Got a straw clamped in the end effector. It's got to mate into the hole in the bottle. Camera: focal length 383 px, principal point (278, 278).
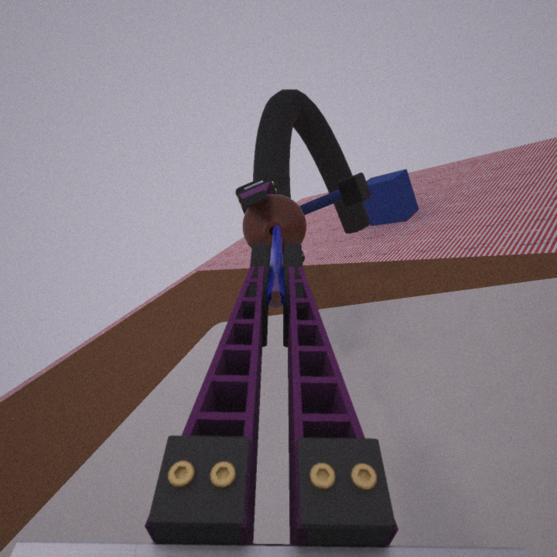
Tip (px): (277, 229)
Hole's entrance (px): (273, 231)
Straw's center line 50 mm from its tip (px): (276, 242)
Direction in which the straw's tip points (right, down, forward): [0.00, -0.27, 0.96]
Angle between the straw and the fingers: 24°

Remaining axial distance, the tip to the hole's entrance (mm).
Unclear from nearly end-on: about 1 to 32 mm. A look from the side would help.
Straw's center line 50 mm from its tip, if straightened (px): (277, 234)
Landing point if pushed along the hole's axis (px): (277, 227)

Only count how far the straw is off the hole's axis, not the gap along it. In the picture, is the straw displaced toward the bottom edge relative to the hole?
No

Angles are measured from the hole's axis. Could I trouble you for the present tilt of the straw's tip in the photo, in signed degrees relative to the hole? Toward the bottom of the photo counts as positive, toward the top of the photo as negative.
-5°

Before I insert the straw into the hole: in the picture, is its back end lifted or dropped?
Dropped
